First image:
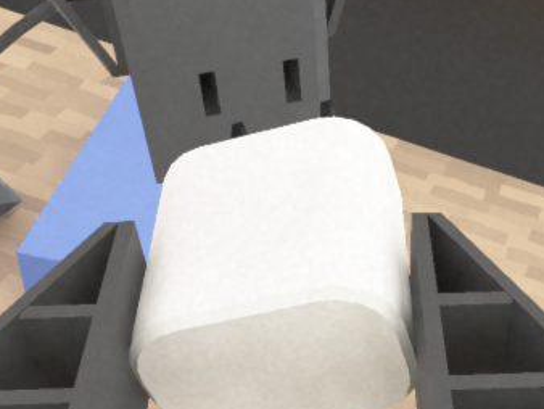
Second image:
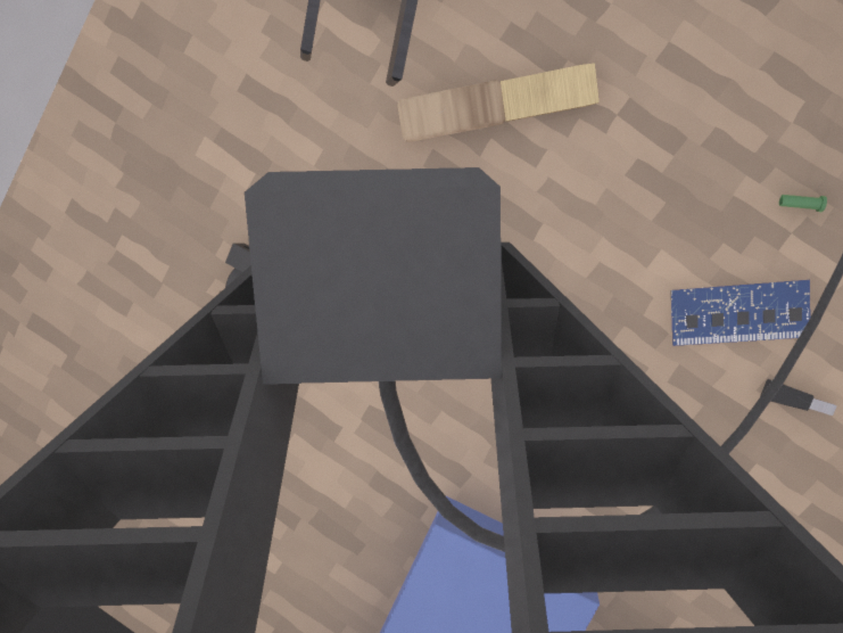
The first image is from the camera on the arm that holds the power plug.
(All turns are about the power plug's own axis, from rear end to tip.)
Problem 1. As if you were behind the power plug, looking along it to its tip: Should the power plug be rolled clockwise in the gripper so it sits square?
yes
